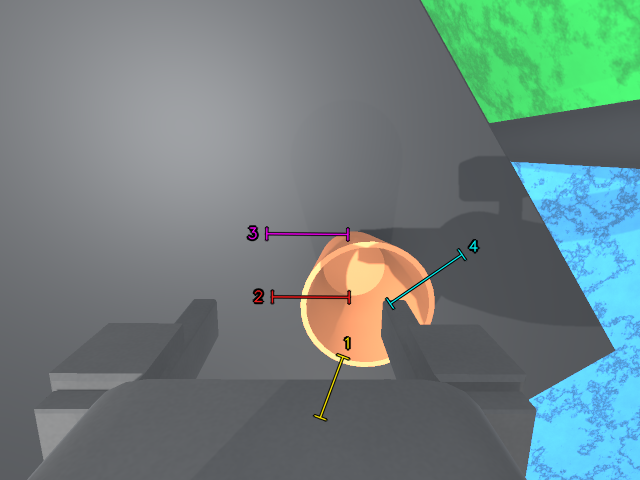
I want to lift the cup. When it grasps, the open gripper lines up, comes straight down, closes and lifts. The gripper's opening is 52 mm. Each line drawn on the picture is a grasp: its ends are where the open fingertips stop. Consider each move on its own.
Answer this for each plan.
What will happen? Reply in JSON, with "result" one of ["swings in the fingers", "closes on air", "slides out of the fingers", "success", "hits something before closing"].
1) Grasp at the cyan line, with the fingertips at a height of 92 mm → {"result": "closes on air"}
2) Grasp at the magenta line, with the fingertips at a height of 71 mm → {"result": "hits something before closing"}
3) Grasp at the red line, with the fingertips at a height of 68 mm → {"result": "success"}
